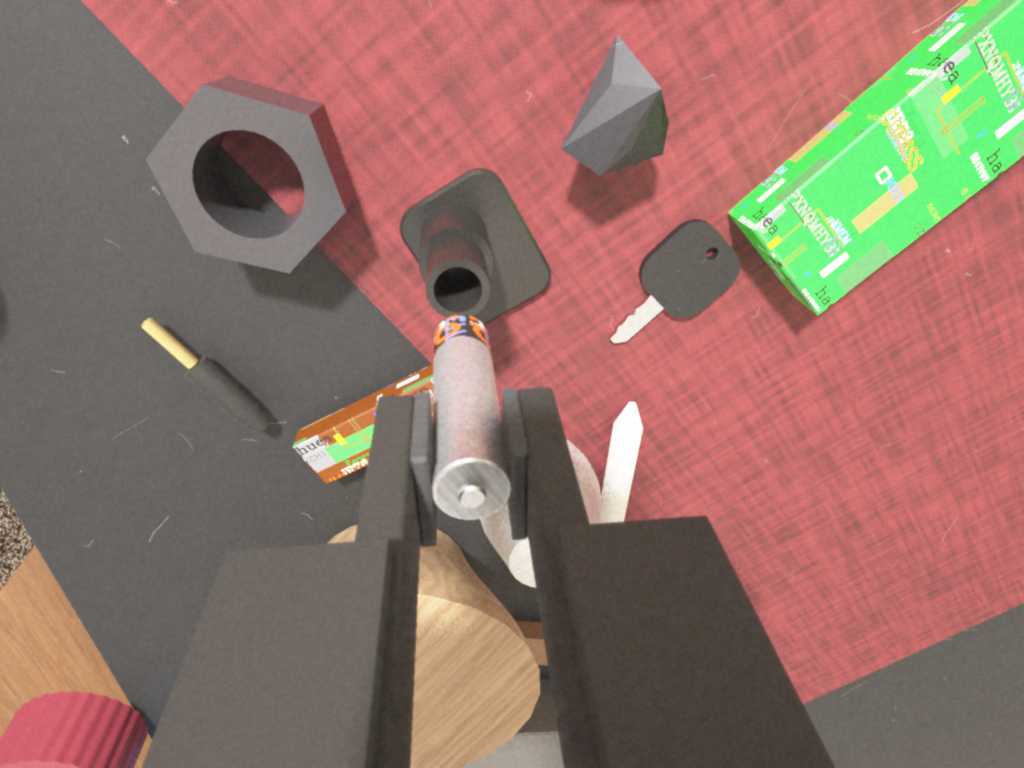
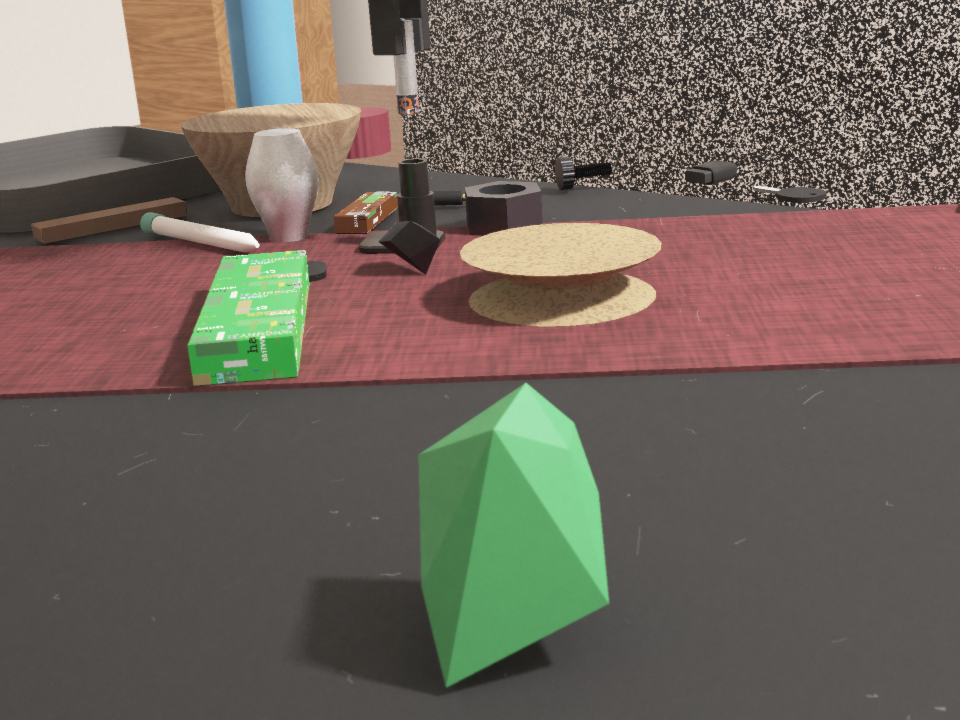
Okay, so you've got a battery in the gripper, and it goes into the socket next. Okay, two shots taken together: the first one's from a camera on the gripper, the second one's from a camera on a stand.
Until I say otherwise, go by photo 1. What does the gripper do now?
It's lined up and straight, so slide it straight in.

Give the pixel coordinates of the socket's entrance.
(457, 290)

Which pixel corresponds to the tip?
(461, 338)

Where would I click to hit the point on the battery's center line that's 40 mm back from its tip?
(470, 472)

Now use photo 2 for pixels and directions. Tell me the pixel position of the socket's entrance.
(412, 161)

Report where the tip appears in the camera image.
(408, 113)

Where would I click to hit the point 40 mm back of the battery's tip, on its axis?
(402, 29)

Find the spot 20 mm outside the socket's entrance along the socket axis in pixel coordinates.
(409, 121)

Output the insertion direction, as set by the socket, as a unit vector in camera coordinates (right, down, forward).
[0.06, 0.94, 0.34]

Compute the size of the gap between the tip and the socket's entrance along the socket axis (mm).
23.8 mm

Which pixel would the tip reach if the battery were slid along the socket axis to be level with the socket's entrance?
(412, 161)

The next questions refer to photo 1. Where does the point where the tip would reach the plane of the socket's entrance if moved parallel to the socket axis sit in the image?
(457, 290)

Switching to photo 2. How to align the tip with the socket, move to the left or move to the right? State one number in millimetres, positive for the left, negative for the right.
-0.1
